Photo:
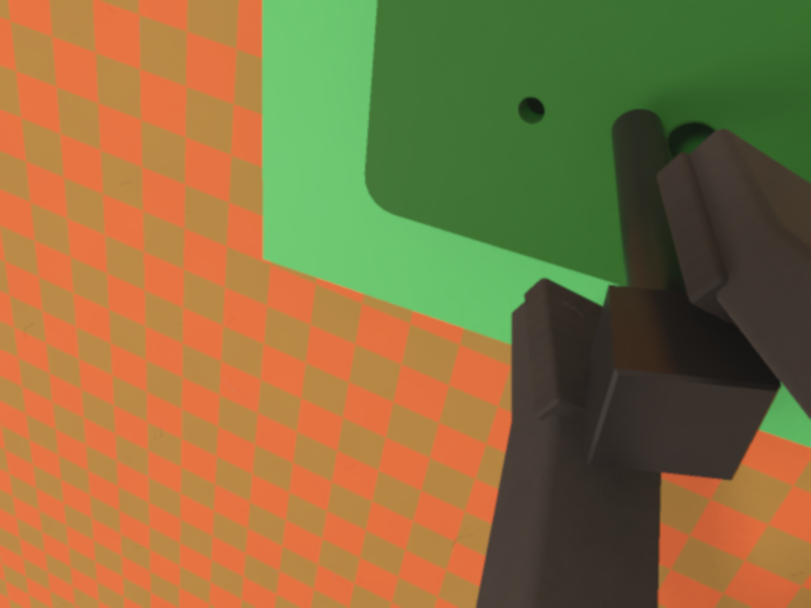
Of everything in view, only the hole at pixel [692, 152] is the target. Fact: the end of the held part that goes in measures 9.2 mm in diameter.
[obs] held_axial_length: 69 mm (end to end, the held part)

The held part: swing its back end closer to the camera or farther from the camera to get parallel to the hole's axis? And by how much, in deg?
6° closer
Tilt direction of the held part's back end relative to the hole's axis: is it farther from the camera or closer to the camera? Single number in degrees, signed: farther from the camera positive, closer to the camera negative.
6
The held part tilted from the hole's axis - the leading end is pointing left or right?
left
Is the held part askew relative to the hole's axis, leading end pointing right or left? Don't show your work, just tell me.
left
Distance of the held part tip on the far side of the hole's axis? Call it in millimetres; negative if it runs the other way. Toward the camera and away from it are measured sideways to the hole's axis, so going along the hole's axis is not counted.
-1
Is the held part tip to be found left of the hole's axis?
yes
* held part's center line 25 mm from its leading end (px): (648, 212)
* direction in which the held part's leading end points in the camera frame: [0.12, -0.70, 0.71]
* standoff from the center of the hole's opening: 3 mm
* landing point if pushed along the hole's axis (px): (639, 123)
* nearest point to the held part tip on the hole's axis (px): (690, 157)
